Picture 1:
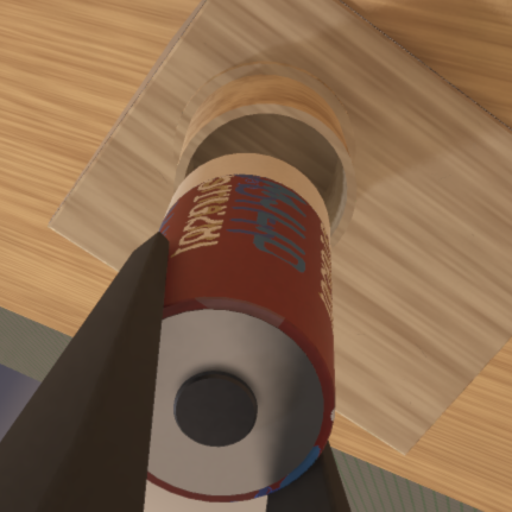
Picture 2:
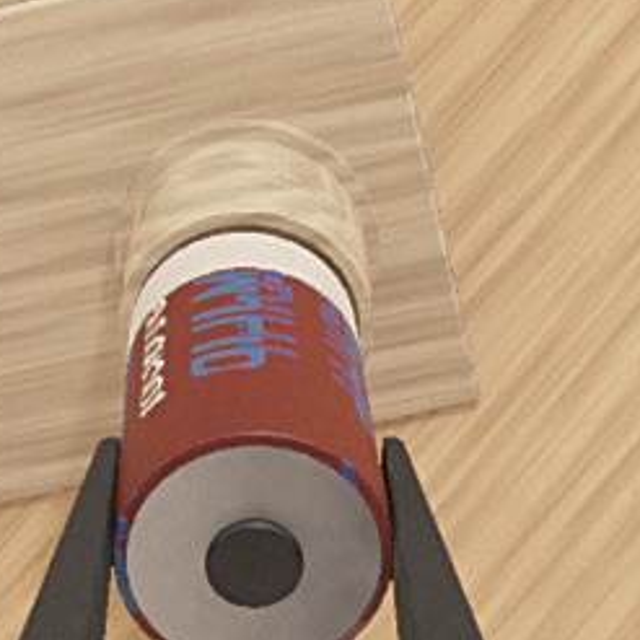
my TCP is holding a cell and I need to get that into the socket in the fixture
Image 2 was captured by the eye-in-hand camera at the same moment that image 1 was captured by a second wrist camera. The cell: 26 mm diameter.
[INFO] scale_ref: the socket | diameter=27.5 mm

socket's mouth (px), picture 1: (265, 192)
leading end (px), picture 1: (247, 230)
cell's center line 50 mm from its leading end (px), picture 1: (216, 406)
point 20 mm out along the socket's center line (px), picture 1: (266, 237)
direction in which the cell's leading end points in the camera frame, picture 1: [0.04, -0.33, 0.94]
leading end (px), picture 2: (242, 336)
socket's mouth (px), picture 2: (246, 328)
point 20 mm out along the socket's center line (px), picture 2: (245, 410)
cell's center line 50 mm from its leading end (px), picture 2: (254, 560)
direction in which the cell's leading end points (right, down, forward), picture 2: [-0.02, -0.38, 0.92]
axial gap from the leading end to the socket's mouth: 10 mm
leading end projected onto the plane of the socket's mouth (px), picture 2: (243, 298)
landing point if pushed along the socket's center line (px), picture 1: (248, 208)
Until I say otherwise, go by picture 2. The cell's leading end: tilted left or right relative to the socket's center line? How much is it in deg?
left, 1 deg
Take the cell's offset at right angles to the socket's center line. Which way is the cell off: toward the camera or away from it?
Toward the camera, 4 mm.
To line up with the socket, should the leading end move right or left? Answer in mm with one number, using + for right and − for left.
0
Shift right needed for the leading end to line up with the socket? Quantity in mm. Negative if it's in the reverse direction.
0
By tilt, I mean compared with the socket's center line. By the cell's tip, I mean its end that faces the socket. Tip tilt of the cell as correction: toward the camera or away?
As correction, the tip should be tilted 3° toward the camera.
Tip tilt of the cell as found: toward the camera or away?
As found, the tip is tilted 3° away from the camera.
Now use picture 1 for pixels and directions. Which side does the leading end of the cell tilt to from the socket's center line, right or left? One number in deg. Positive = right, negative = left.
3
